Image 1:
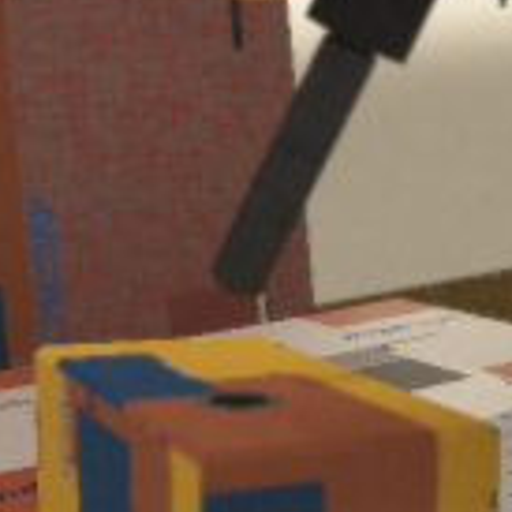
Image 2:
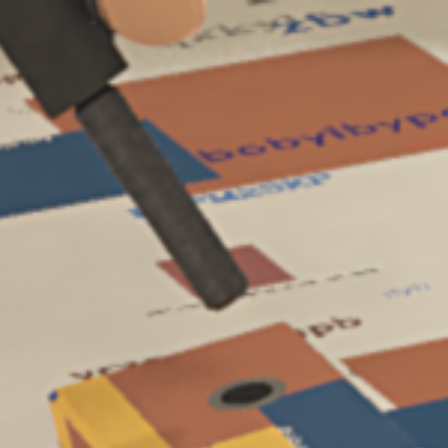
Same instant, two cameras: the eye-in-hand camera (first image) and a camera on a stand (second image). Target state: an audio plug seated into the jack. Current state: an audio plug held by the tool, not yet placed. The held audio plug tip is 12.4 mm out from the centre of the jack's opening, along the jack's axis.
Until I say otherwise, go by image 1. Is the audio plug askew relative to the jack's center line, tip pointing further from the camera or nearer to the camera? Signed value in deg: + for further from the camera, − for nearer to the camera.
11

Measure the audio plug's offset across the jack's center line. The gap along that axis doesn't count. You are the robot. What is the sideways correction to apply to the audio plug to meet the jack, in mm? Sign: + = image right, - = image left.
+0.7 mm

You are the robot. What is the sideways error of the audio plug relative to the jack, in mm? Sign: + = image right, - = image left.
-0.7 mm

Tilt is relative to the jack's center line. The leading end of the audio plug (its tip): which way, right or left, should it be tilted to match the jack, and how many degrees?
Right, 24°

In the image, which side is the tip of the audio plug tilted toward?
Left
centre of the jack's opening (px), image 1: [238, 400]
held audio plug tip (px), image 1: [232, 288]
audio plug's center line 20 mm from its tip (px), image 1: [312, 124]
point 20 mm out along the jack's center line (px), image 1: [239, 218]
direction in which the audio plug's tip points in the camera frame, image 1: [-0.44, 0.88, 0.18]
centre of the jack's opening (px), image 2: [247, 394]
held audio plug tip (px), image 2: [232, 301]
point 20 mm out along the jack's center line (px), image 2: [214, 243]
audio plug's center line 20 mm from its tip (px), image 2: [138, 163]
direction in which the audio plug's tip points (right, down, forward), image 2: [0.54, 0.78, 0.31]
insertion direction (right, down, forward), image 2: [0.14, 0.83, 0.54]
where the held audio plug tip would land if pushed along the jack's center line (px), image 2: [252, 394]
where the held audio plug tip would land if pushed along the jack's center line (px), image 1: [232, 399]

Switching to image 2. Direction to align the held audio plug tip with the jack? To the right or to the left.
left

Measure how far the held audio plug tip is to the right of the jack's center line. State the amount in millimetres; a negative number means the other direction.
0.6
